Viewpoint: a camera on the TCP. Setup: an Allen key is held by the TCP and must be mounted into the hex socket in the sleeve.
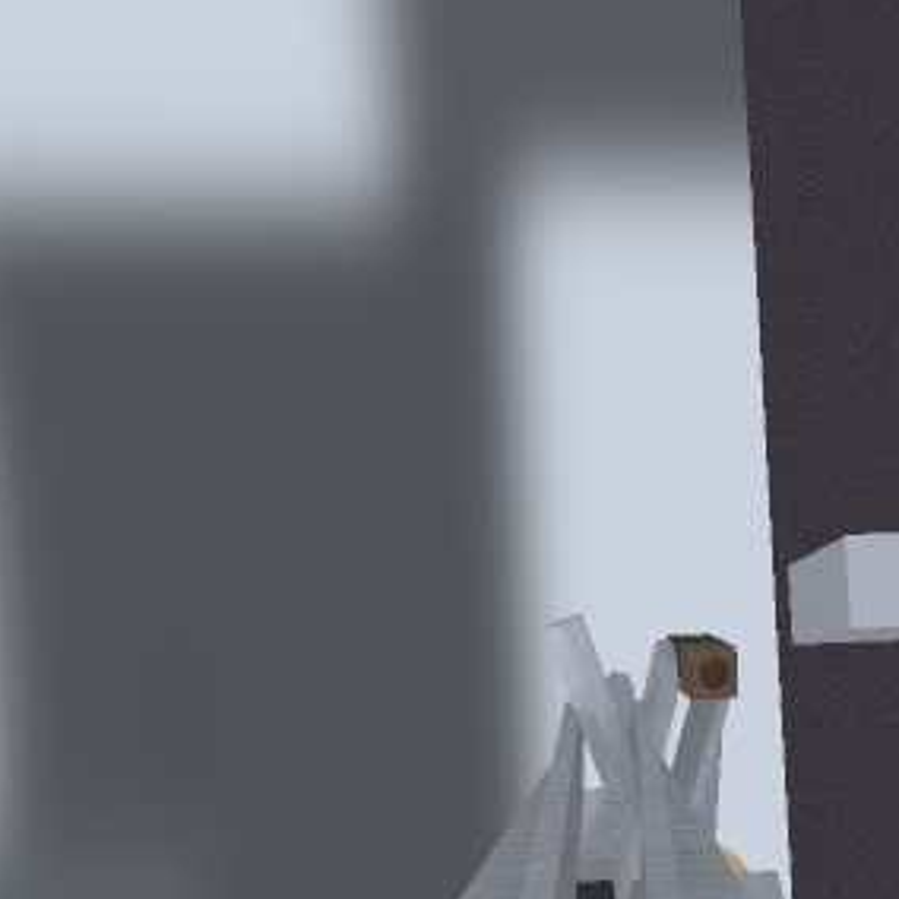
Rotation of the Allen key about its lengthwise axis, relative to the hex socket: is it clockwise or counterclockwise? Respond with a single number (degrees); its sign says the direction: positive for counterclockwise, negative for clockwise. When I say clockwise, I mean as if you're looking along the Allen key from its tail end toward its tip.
19.2

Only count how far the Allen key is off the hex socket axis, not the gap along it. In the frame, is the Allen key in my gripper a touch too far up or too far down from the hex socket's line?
down

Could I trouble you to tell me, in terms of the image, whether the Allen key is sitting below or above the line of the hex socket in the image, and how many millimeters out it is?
Below, 2 mm

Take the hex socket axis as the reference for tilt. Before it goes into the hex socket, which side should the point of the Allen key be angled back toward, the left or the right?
It should be angled back toward the left.

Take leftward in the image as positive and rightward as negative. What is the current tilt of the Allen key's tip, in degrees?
-10.4°

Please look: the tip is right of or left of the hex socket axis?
left

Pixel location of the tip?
(617, 685)

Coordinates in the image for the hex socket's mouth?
(714, 674)

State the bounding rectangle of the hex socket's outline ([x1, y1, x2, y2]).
[699, 657, 729, 690]

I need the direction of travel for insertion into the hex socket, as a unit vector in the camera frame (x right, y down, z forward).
[-0.15, -0.13, 0.98]

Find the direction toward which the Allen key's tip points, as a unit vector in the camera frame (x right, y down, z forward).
[0.03, -0.14, 0.99]

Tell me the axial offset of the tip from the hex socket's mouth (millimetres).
1 mm

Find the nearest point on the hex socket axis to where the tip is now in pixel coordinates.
(715, 674)

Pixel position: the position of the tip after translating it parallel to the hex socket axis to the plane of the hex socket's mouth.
(617, 685)

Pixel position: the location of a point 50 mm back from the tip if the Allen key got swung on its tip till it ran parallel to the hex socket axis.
(674, 739)

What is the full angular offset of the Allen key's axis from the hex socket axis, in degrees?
10.4°
